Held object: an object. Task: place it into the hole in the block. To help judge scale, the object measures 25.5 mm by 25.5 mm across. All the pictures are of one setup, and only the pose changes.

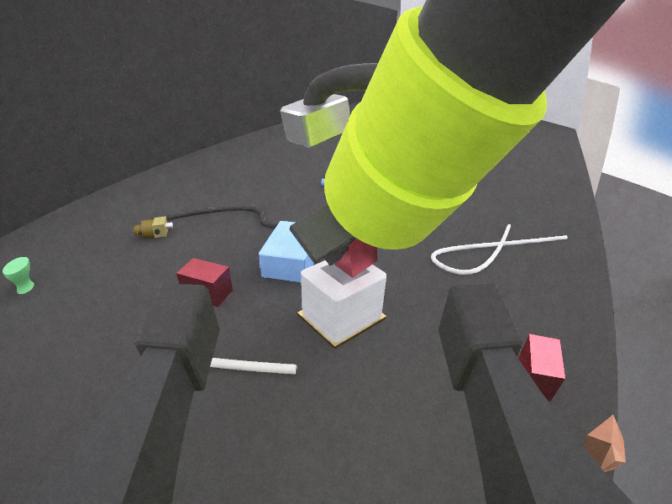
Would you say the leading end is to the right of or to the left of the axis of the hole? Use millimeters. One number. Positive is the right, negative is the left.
+6
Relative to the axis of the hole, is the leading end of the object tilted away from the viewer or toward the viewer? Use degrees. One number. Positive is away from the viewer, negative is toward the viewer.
+9
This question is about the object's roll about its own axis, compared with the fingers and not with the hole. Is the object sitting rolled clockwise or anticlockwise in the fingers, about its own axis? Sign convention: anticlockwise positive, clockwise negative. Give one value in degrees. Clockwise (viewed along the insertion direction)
0
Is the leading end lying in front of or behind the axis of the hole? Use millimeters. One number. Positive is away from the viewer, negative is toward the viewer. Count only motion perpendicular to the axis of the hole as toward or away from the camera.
+7
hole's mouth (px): (345, 270)

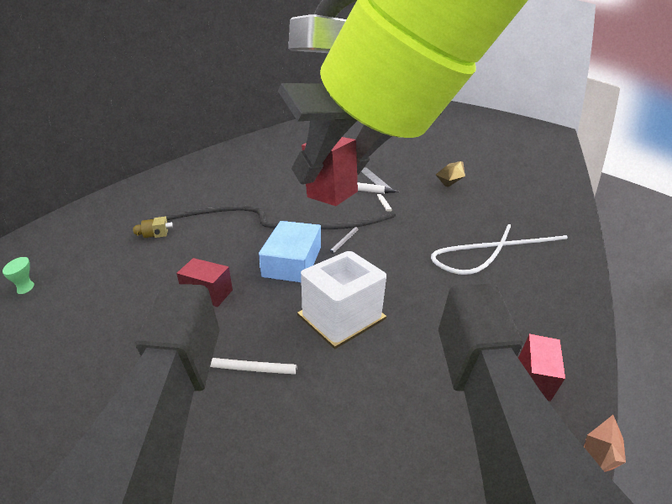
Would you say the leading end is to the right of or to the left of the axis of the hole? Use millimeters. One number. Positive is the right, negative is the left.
-11
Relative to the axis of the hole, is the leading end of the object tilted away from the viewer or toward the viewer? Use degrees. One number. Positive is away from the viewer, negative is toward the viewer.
+3
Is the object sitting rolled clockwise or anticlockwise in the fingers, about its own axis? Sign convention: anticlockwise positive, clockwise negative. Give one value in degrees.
+13
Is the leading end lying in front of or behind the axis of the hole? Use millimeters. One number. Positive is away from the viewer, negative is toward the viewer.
+12
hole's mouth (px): (345, 270)

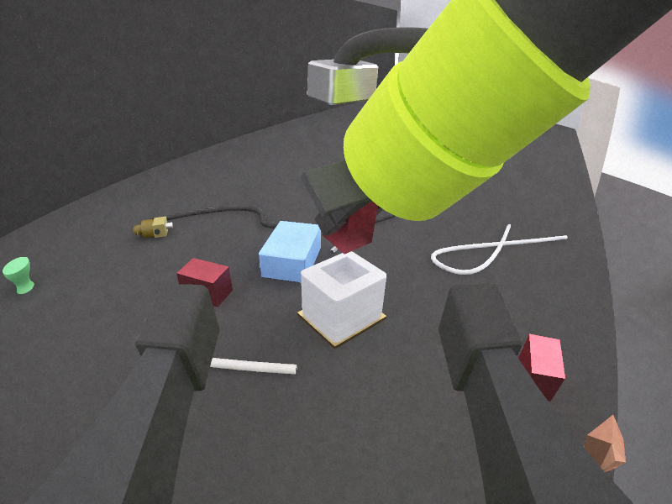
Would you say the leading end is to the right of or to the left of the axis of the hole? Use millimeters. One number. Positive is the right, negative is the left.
0
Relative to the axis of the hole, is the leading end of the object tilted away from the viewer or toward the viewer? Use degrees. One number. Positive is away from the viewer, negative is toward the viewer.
+7
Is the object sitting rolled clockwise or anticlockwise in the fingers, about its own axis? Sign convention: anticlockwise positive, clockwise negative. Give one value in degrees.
0
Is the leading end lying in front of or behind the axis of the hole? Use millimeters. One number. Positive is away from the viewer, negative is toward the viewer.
+3
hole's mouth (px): (345, 270)

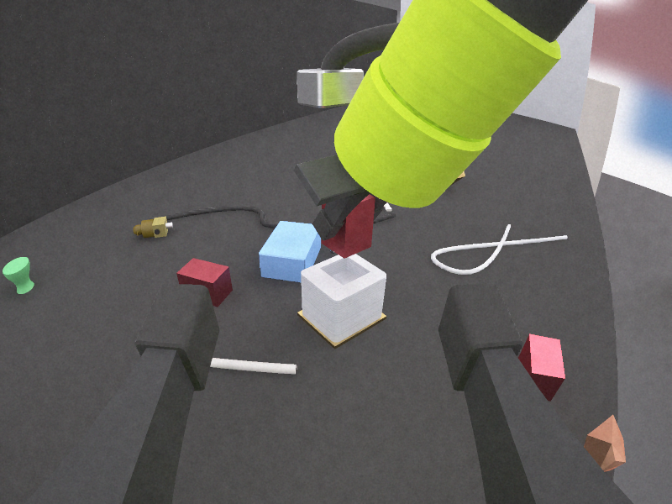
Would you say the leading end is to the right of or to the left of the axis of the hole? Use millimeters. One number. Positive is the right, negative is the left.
0
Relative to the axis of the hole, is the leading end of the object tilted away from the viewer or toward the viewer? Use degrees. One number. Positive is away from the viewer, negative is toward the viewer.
0
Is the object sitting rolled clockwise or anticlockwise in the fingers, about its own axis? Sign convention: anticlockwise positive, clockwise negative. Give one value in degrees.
0
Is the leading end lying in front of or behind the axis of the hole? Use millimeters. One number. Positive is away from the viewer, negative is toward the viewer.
0
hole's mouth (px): (345, 270)

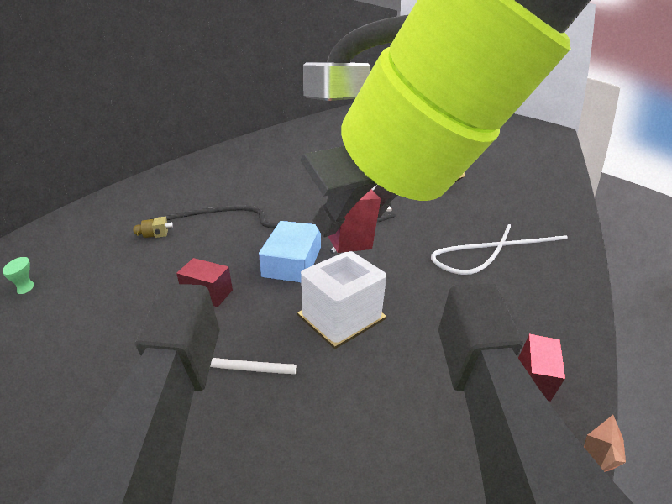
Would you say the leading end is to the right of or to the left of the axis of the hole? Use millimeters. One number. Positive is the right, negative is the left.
+2
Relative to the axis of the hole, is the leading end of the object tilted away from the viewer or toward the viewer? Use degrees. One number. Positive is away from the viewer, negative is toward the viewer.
+1
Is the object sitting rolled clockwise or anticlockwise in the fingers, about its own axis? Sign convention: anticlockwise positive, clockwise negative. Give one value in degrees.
-21
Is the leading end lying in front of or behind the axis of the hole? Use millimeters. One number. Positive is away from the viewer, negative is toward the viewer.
-2
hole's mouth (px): (345, 270)

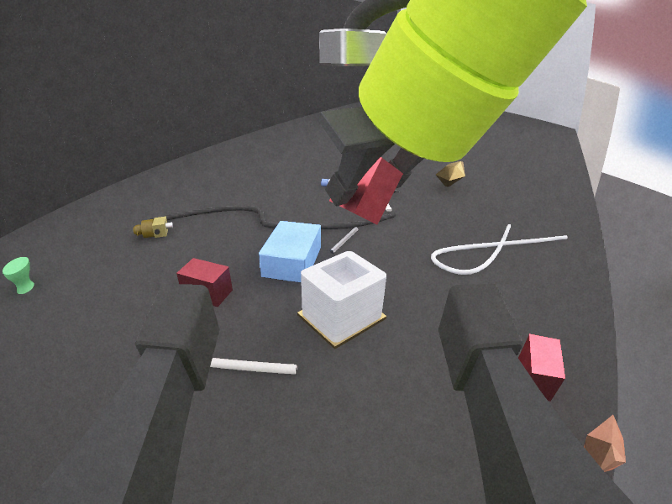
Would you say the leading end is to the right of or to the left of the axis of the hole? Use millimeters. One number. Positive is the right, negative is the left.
+4
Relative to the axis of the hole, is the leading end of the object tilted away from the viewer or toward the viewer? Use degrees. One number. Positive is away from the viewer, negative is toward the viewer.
-26
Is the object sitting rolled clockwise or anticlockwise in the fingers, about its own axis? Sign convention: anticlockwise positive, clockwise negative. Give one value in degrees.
+1
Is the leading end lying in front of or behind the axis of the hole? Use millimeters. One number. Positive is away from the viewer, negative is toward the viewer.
-6
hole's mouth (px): (345, 270)

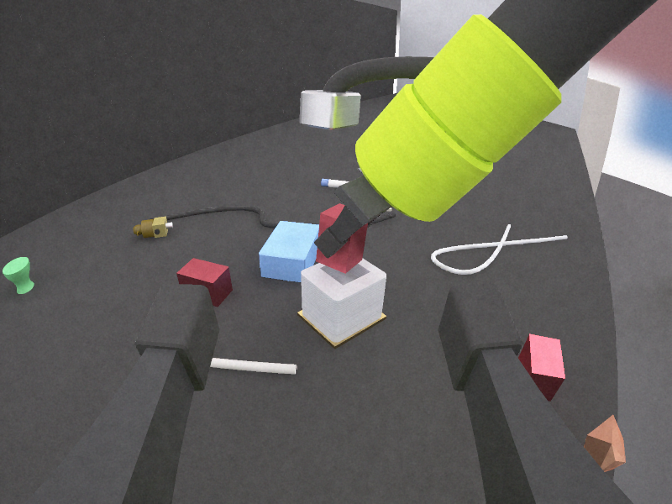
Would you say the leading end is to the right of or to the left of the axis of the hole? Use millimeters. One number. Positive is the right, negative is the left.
-5
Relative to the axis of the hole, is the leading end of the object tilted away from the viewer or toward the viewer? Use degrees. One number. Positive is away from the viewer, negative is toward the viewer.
-3
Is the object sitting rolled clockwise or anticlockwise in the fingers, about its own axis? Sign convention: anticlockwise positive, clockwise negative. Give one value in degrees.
0
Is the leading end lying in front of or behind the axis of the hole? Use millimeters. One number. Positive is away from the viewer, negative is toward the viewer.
+3
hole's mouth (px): (345, 270)

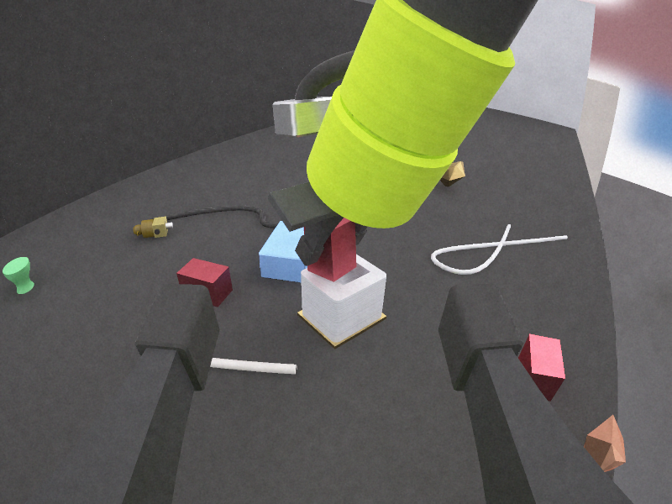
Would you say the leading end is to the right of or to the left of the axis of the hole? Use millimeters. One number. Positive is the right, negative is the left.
-10
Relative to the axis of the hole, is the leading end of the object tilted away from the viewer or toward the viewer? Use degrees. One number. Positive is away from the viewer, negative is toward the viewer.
-4
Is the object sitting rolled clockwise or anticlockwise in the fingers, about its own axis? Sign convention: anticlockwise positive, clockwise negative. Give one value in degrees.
+10
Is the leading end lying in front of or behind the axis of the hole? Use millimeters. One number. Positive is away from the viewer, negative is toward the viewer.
-4
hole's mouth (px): (345, 270)
